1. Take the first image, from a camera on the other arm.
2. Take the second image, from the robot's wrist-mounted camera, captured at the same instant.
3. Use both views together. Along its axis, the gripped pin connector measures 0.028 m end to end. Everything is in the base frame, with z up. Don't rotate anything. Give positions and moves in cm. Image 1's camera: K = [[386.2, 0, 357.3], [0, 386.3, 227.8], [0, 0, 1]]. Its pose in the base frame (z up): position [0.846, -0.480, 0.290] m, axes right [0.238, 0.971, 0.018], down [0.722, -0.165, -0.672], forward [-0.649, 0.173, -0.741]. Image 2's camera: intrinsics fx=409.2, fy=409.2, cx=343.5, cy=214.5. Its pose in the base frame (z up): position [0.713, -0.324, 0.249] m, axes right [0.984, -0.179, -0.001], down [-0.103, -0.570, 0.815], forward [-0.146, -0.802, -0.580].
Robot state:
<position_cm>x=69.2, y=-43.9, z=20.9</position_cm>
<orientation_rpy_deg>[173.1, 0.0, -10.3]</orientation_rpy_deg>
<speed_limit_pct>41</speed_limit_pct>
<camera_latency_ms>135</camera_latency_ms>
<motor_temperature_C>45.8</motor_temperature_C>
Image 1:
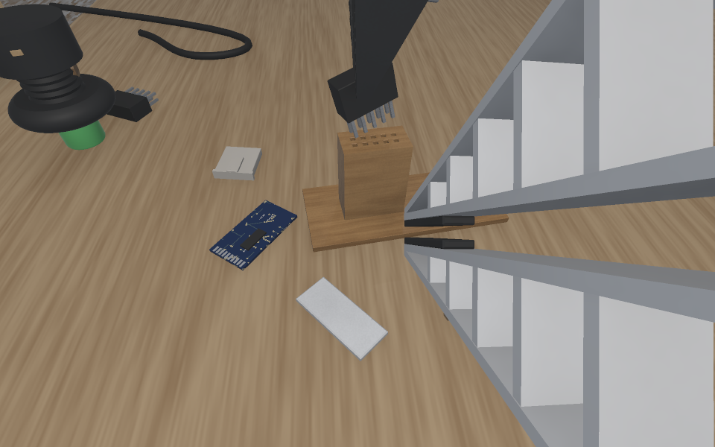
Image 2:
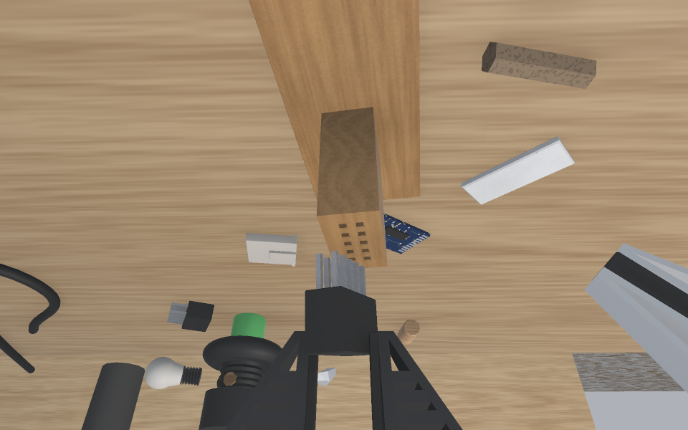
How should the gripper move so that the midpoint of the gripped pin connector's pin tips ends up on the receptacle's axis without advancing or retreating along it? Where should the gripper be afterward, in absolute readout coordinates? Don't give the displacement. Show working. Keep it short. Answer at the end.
Now at x=69.2, y=-43.9, z=20.9
Move by x=0.4, y=0.0, z=0.0
x: 69.2 + 0.4 = 69.6
y: -43.9 + 0.0 = -43.9
z: 20.9 + 0.0 = 20.9
So: x=69.6, y=-43.9, z=20.9
